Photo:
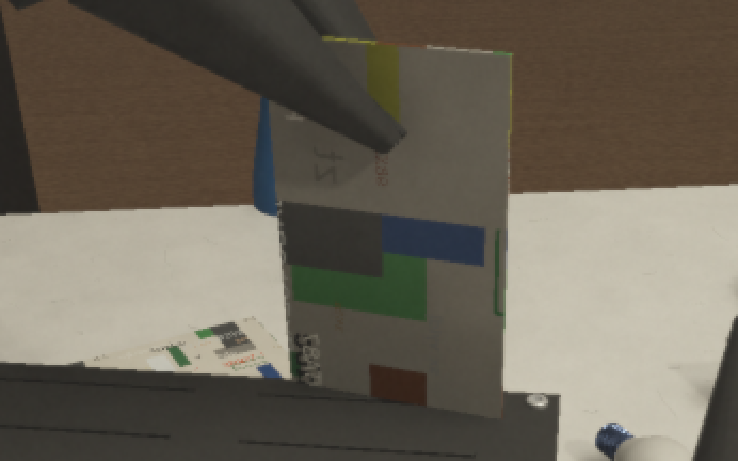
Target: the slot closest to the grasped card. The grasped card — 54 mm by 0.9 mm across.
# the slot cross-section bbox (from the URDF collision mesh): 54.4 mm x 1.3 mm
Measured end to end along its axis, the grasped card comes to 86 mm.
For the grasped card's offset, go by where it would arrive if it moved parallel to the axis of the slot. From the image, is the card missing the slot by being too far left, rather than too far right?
No
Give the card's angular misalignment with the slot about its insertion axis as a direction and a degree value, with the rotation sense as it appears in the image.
clockwise 12 deg
